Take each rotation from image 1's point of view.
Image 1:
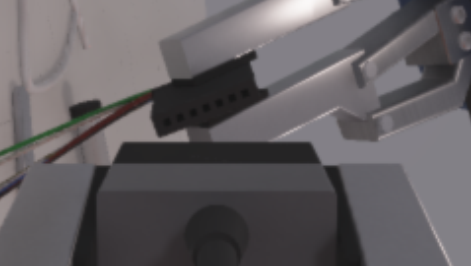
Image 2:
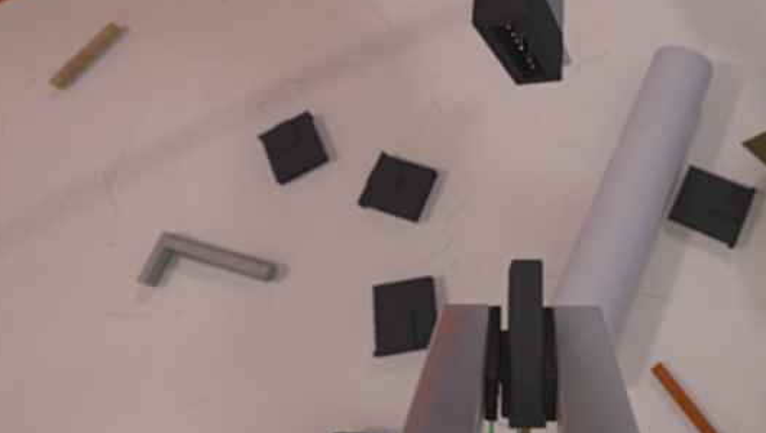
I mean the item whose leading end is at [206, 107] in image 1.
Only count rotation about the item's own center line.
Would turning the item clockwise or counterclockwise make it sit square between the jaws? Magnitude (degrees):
3° clockwise
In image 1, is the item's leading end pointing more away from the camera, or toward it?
toward
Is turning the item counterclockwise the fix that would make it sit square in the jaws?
no
